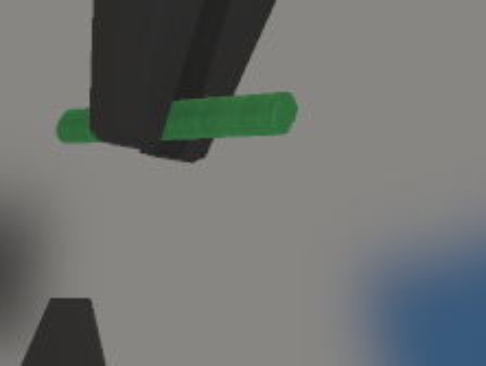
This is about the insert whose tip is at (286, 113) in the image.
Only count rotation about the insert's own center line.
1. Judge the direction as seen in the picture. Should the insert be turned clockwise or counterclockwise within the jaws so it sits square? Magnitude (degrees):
Counterclockwise, 28 degrees
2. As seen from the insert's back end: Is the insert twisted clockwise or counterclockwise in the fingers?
Counterclockwise
